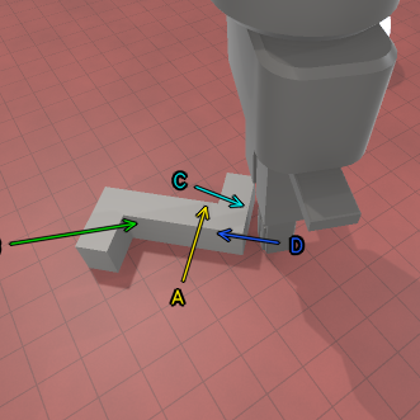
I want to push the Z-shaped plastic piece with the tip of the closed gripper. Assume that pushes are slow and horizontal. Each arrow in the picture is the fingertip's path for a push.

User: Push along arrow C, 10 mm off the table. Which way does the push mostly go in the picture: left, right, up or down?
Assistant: right

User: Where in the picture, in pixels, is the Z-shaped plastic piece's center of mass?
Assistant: (174, 221)

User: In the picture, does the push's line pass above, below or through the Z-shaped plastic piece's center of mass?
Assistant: Above it

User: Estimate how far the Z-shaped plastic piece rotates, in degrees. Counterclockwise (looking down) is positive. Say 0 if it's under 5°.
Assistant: -15
